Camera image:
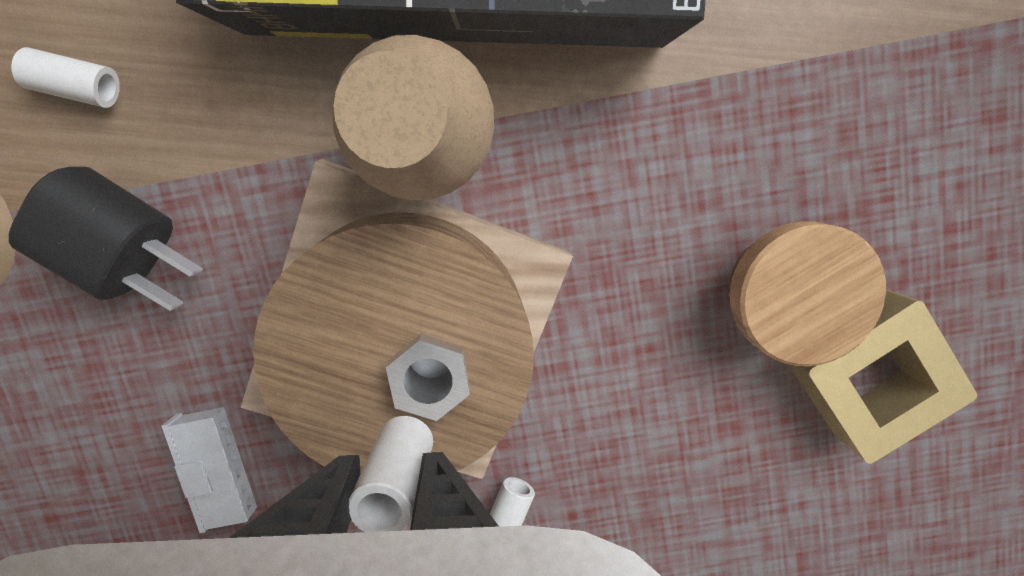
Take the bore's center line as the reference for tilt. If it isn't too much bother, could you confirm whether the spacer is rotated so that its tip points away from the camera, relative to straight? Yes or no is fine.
No

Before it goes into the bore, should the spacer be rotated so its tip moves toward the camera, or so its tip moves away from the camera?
It should be rotated so its tip moves away from the camera.

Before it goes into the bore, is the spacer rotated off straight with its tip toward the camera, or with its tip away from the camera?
It's rotated with its tip toward the camera.

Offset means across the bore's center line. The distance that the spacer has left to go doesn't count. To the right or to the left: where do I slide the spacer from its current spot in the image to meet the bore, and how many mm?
To the right, 3 mm

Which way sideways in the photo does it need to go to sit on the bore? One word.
right

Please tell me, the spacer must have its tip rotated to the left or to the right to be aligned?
To the left.

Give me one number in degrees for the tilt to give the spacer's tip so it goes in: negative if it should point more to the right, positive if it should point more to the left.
+6°

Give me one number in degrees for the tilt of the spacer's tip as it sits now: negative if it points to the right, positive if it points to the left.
-6°

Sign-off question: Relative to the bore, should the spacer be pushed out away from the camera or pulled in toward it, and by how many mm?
In toward the camera, 1 mm

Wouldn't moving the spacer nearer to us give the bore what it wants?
Yes

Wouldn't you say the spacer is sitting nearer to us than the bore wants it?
No
